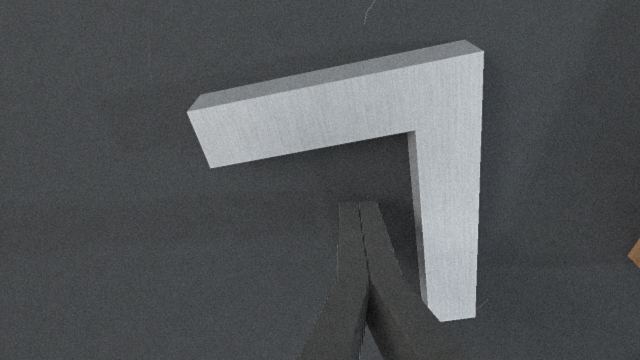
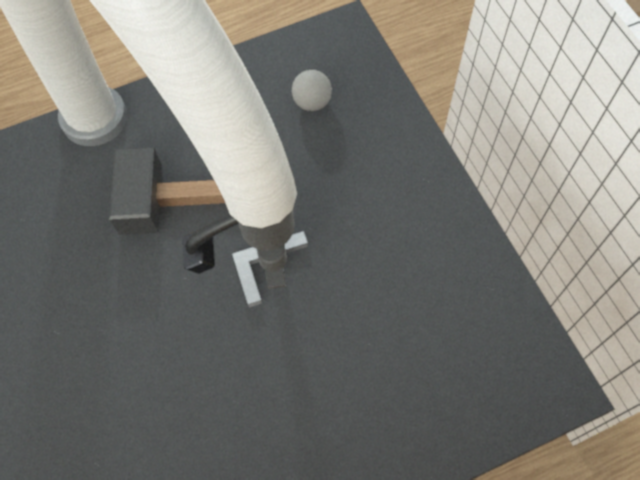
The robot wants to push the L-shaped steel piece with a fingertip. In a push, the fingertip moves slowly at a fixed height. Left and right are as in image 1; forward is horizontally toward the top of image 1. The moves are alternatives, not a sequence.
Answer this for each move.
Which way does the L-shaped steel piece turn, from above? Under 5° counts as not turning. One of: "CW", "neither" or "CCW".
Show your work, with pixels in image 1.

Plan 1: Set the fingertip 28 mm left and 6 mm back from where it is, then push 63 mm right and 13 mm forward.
Center of mass: (397, 175)
Path: (266, 239) to (474, 205)
Looking along the push, its line passes 14 mm right of the center of mass.
Pushing on the right turns it counterclockwise.
Answer: CCW

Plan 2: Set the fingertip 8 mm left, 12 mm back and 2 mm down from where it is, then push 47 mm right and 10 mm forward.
Center of mass: (397, 175)
Path: (330, 248) to (479, 225)
Looking along the push, its line passes 24 mm right of the center of mass.
Pushing on the right turns it counterclockwise.
Answer: CCW

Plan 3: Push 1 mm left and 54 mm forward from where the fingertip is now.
Center of mass: (397, 175)
Path: (356, 224) to (363, 38)
Looking along the push, its line passes 11 mm left of the center of mass.
Pushing on the left turns it clockwise.
Answer: CW

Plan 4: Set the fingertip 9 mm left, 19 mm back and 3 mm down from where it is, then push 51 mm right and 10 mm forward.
Center of mass: (397, 175)
Path: (325, 262) to (480, 239)
Looking along the push, its line passes 31 mm right of the center of mass.
Pushing on the right turns it counterclockwise.
Answer: CCW
